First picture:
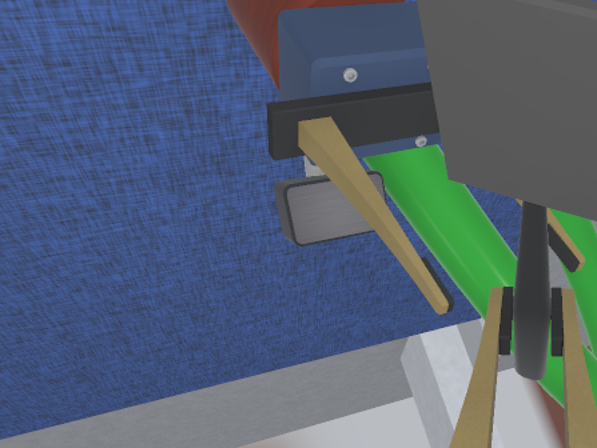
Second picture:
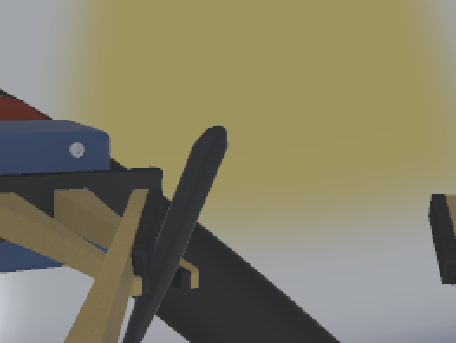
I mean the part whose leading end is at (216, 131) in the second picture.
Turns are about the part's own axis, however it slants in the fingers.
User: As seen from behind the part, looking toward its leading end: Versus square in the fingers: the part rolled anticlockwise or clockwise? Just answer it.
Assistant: Clockwise
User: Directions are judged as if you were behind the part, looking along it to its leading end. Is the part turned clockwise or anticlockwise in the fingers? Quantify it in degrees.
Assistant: 17° clockwise
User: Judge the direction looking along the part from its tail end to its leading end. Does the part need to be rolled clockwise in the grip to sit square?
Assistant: No
